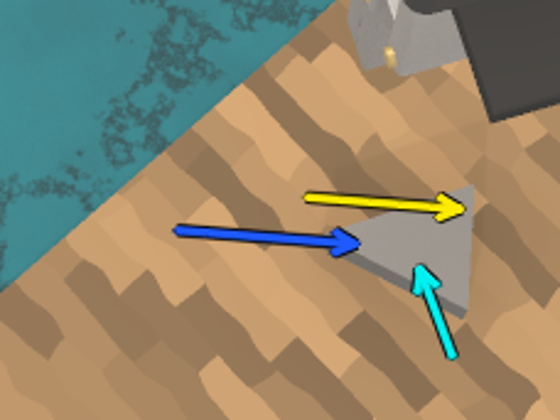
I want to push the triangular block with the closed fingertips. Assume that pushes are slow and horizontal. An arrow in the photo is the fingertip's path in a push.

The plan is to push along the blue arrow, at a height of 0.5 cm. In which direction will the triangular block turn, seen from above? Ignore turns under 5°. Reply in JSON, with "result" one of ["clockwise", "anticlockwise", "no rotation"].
{"result": "no rotation"}
